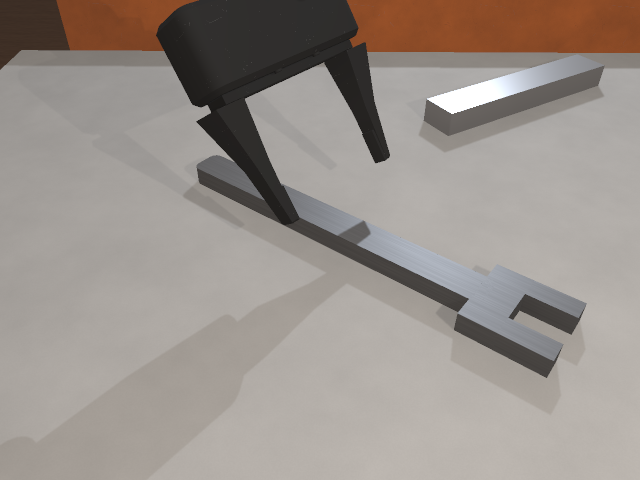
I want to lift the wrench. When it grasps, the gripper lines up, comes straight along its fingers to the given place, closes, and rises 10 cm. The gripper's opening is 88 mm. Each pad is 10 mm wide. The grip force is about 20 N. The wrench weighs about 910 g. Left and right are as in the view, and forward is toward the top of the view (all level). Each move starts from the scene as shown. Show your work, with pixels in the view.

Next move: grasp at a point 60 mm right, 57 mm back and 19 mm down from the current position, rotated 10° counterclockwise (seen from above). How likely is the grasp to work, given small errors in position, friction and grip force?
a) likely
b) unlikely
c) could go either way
Open fingertips: (412, 316) and (466, 230)
Their height above the table: 24 mm
Way in: clear.
Between the pads: nothing. They close 8 mm short of it.
Answer: b

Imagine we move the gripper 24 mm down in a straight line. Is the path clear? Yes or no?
Path of the gripper's tip: (340, 189) to (339, 218)
Height above the table: 43 mm to 18 mm
Nothing is in the way.
Answer: Yes

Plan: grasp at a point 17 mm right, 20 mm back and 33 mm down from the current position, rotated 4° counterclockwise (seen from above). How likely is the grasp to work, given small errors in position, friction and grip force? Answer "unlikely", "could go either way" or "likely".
Open fingertips: (327, 285) and (399, 215)
Their height above the table: 9 mm
Way in: clear.
The fingers overlap it by 10 mm from their tips.
Width at the pads: 23 mm
Once gripped, the pads press on it head-on.
Weight: about 910 g
Center of mass: (371, 246)
The pads can hold that.
Answer: likely

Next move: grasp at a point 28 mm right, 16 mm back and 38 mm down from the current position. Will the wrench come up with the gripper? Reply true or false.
Open fingertips: (339, 283) and (416, 219)
Their height above the table: 5 mm
Way in: clear.
The fingers overlap it by 15 mm from their tips.
Width at the pads: 24 mm
Once gripped, the pads press on it head-on.
Weight: about 910 g
Center of mass: (371, 246)
The pads can hold that.
Answer: true
